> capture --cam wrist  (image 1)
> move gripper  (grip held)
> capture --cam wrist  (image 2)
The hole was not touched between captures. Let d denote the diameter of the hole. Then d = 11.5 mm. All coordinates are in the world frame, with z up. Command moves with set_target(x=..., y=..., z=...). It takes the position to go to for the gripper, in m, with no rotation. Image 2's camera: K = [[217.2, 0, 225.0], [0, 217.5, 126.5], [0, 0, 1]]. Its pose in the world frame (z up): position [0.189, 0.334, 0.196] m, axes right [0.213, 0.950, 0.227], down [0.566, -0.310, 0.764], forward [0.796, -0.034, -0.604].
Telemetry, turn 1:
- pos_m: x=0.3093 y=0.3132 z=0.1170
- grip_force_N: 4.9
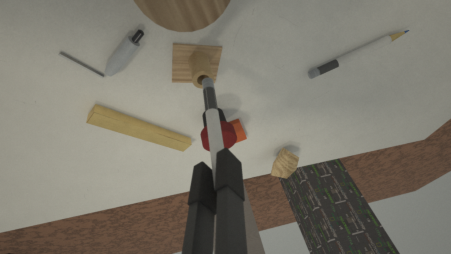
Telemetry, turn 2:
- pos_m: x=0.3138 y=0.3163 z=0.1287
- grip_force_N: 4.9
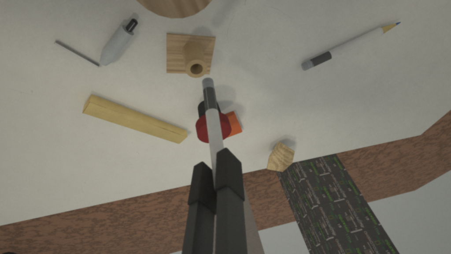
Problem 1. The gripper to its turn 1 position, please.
set_target(x=0.3093, y=0.3132, z=0.1170)
